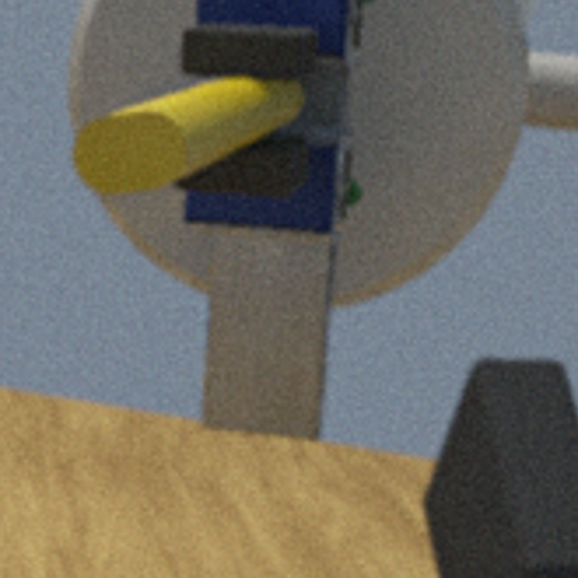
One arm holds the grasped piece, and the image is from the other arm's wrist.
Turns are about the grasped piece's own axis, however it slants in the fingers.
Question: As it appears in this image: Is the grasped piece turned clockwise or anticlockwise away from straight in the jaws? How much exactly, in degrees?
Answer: 12° anticlockwise

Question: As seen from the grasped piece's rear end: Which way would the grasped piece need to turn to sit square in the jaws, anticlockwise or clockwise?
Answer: anticlockwise

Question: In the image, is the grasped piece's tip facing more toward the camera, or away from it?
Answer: toward
